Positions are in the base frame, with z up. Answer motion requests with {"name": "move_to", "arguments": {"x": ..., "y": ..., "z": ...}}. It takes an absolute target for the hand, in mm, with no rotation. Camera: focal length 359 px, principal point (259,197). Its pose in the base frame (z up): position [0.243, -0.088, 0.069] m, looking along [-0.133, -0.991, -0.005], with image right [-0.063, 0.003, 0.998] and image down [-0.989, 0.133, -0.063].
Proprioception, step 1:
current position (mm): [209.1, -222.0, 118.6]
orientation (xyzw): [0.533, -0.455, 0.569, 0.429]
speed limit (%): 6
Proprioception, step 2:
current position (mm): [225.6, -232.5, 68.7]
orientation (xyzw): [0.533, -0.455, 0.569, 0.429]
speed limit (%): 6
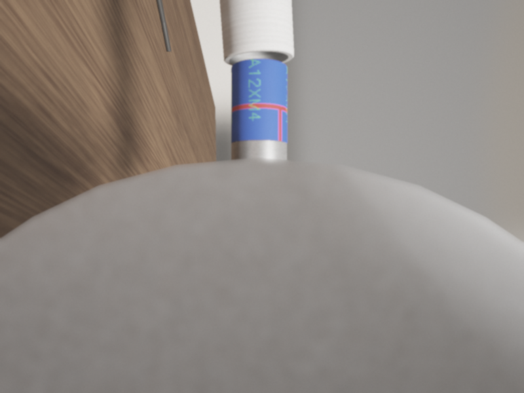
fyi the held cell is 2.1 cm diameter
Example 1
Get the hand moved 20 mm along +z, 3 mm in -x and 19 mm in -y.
{"name": "move_to", "arguments": {"x": 222.6, "y": -251.5, "z": 88.7}}
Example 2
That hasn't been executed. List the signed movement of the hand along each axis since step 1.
[16.5, -10.5, -49.9]
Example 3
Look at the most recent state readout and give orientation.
[0.533, -0.455, 0.569, 0.429]
